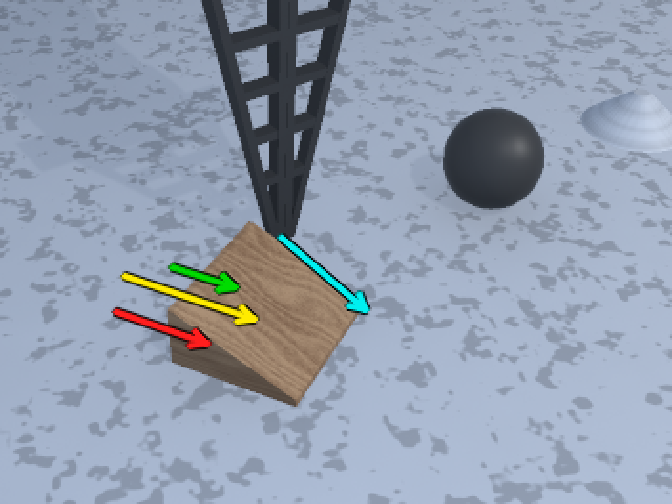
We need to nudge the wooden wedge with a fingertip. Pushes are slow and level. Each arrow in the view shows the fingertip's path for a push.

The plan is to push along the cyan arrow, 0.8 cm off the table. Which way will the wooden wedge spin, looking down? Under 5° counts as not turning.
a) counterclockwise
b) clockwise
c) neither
b
